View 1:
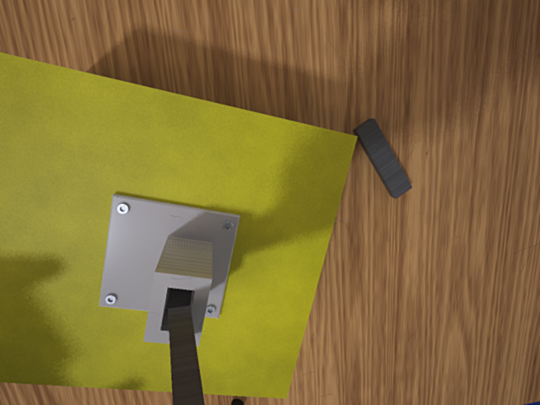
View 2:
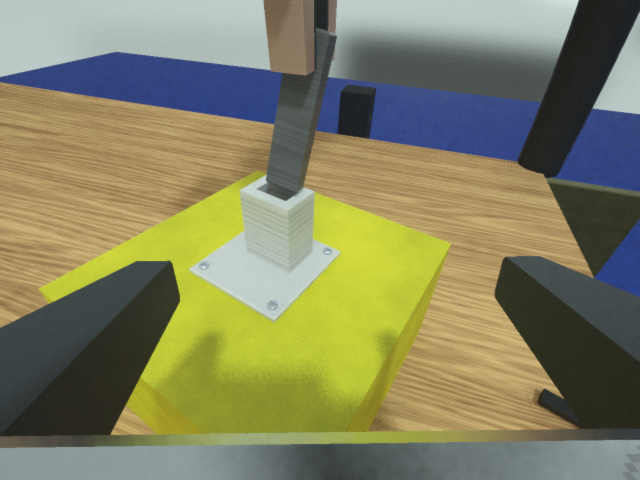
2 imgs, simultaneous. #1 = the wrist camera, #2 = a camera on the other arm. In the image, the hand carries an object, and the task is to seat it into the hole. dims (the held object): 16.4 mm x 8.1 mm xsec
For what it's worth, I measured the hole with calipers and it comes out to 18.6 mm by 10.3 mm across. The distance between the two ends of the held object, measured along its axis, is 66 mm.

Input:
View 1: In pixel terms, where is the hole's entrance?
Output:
(177, 310)

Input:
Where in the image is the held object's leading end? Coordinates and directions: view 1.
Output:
(179, 323)

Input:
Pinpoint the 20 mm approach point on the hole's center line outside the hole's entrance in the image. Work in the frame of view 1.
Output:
(171, 343)

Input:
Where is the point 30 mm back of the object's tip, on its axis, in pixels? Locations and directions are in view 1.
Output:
(186, 390)

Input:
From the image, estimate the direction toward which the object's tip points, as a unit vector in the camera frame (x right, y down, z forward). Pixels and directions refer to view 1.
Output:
[-0.30, -0.37, 0.88]

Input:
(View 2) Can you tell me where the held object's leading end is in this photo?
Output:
(284, 185)

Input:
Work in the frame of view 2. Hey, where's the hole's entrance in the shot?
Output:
(277, 190)

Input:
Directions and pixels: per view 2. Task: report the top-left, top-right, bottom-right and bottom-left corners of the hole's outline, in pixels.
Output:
(255, 189), (269, 181), (298, 192), (285, 201)

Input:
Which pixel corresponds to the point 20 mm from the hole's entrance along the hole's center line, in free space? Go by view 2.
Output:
(275, 152)

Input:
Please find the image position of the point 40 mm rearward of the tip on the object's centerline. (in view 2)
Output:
(300, 99)

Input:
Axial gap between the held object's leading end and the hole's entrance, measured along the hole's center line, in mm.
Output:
3 mm

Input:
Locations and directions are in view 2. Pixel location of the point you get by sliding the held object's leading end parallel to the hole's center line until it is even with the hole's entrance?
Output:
(284, 191)

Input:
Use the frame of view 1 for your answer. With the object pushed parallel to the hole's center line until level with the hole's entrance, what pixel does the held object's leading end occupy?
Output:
(180, 318)

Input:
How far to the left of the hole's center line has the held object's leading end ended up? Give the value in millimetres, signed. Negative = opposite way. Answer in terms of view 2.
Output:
-3

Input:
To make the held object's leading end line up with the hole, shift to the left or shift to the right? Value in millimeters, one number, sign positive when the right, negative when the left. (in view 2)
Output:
-3

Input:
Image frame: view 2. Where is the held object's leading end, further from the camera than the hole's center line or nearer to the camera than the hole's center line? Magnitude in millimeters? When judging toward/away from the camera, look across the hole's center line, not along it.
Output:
Nearer, 1 mm

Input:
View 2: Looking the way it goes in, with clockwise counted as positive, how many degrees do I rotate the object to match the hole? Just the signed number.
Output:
+11

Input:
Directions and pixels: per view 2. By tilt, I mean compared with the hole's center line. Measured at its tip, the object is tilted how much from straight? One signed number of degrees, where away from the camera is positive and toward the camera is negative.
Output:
-4°

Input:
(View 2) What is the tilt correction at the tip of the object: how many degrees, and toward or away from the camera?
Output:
4° away from the camera

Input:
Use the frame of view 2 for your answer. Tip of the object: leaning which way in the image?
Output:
Left

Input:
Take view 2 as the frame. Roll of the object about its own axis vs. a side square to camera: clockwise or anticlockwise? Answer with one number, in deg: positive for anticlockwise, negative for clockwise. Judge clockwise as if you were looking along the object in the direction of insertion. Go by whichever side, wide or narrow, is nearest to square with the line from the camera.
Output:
-23

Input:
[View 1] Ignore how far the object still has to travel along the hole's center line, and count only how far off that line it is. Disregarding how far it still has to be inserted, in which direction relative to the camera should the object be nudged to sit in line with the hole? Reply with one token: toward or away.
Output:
toward

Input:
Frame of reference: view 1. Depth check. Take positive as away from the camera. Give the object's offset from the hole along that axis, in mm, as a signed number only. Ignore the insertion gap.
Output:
+3
